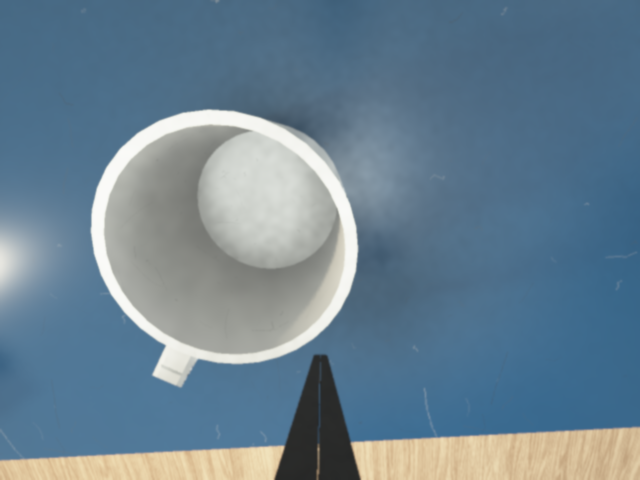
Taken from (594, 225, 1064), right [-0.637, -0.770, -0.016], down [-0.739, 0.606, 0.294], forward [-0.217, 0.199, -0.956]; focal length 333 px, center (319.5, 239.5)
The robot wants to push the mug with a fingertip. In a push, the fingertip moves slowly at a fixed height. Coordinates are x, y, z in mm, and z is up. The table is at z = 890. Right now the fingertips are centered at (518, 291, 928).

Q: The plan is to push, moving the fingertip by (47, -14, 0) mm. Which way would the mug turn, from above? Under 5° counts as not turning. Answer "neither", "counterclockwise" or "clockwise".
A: neither

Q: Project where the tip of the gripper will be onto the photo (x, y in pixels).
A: (275, 270)
